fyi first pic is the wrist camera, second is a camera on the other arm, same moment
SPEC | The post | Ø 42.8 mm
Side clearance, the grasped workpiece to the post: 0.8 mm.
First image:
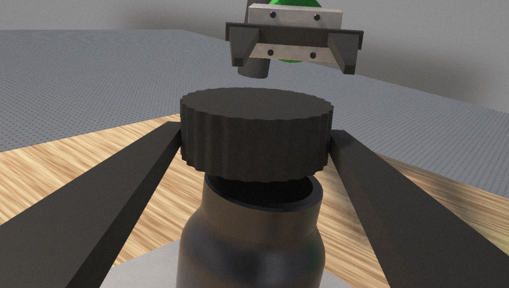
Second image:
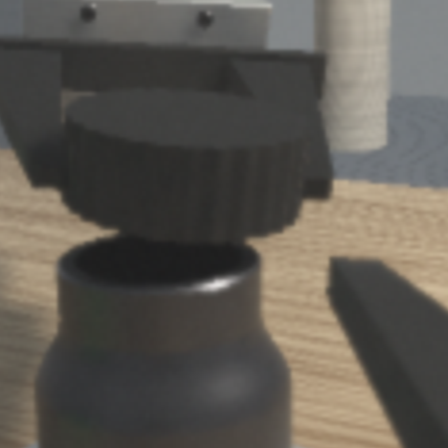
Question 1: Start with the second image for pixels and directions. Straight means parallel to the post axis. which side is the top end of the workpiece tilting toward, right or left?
right
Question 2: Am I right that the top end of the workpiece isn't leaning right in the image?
No
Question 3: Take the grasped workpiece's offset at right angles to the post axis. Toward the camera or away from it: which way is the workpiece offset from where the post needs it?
Away
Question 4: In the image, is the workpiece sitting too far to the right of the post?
Yes
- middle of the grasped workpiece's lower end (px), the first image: (254, 153)
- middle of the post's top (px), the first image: (264, 178)
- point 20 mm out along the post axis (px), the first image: (273, 126)
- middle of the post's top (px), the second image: (158, 257)
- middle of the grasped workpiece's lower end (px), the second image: (179, 202)
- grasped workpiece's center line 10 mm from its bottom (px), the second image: (183, 155)
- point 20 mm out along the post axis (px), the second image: (155, 161)
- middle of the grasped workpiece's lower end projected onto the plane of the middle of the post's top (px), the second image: (181, 250)
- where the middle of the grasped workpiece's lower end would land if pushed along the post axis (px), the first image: (250, 180)
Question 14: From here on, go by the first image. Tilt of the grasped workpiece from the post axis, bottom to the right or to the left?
right
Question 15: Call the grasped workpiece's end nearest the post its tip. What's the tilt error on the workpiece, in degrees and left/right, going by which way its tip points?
6° right
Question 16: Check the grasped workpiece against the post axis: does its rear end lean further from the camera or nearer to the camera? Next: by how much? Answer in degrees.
further, 3°
